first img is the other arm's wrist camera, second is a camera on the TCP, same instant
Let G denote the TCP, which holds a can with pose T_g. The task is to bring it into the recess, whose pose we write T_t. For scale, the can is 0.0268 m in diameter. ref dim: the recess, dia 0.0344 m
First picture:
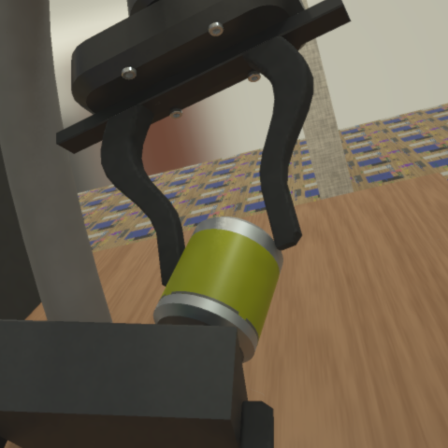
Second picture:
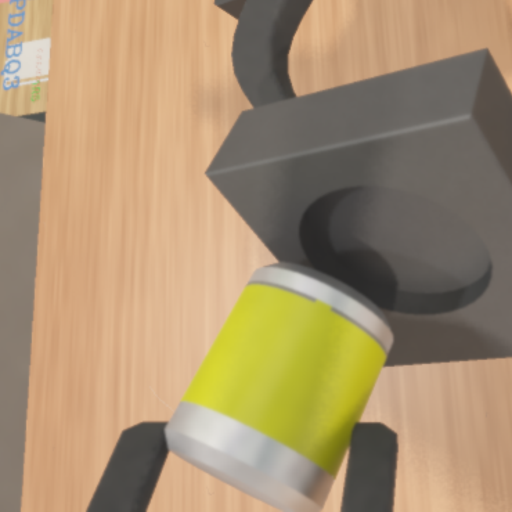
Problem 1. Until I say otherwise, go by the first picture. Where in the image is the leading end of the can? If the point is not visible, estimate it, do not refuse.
[199, 342]
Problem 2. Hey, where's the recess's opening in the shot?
[141, 363]
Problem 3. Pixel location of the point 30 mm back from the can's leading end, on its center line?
[240, 243]
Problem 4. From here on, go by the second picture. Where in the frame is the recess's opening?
[393, 254]
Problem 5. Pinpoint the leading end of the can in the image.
[327, 297]
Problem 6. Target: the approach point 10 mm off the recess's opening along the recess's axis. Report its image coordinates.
[378, 306]
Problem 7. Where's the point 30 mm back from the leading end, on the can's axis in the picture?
[236, 483]
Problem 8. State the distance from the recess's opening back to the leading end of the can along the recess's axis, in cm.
0.57 cm
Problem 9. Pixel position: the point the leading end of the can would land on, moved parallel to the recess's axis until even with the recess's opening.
[337, 269]
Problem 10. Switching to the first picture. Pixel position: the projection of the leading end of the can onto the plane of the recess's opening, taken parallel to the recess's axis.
[196, 367]
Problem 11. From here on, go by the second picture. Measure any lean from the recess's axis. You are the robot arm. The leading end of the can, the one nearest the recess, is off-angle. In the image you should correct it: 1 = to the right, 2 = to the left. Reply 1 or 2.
2
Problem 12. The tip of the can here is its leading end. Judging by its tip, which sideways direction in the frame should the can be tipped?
Left
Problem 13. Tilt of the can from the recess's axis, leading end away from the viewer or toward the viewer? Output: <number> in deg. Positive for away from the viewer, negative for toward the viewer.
-15
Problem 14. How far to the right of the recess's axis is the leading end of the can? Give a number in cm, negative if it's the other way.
-0.86
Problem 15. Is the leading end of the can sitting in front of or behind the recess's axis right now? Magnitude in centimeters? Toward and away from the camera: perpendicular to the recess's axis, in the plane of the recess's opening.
behind, 0.97 cm
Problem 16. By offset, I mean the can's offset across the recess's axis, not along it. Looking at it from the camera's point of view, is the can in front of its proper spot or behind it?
behind
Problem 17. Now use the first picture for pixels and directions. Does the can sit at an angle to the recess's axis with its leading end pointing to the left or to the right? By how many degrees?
left, 16°
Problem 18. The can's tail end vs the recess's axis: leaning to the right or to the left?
right
